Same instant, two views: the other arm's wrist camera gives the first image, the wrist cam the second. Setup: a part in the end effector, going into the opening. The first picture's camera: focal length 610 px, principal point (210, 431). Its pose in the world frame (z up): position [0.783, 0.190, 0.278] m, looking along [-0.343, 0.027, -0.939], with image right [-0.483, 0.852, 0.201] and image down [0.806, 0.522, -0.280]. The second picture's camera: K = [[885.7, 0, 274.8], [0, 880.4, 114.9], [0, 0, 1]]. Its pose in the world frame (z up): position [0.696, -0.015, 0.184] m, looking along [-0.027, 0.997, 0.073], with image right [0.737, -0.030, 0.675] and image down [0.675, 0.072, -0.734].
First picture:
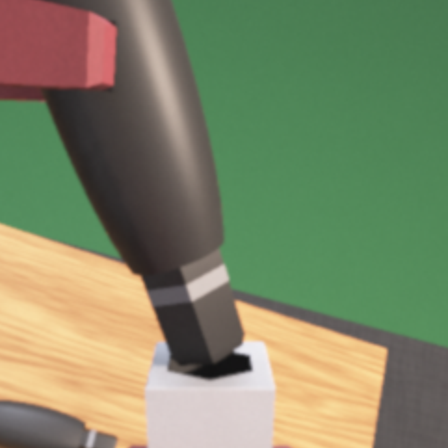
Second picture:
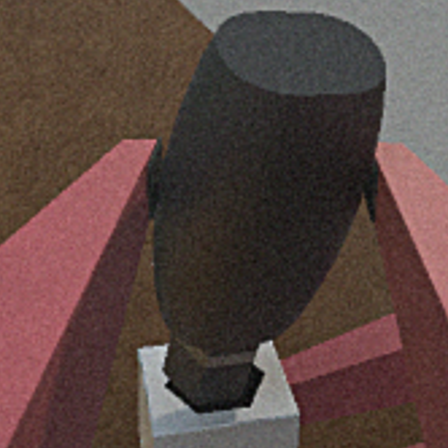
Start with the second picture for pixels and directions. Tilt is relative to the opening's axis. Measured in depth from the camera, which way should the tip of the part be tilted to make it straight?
Toward the camera

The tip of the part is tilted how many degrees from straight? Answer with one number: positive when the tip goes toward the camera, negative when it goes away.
-16°

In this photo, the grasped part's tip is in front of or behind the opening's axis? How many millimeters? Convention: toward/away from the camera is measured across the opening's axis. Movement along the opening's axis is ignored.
In front, 0.6 mm

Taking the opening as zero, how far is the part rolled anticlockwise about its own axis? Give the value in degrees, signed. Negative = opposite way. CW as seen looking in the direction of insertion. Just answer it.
5

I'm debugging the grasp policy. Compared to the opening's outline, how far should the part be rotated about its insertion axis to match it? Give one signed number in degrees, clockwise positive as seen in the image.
5°

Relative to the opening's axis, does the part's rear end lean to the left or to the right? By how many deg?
Right, 9°

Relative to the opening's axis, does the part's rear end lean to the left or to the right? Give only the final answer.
Right
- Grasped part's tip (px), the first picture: (209, 348)
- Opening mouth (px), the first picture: (210, 362)
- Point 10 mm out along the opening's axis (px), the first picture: (210, 321)
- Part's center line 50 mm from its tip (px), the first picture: (133, 127)
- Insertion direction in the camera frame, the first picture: [0.00, 0.89, 0.45]
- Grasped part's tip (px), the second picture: (205, 371)
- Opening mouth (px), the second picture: (215, 379)
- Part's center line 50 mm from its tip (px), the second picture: (251, 219)
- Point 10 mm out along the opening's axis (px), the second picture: (216, 343)
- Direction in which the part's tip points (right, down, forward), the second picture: [-0.22, 0.75, 0.63]
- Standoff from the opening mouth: 2.8 mm
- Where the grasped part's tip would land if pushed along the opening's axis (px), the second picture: (205, 381)
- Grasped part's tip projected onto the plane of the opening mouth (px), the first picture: (209, 359)

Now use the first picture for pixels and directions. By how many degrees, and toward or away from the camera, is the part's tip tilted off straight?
6 degrees, away from the camera.

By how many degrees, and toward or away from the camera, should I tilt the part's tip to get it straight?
6 degrees, toward the camera.
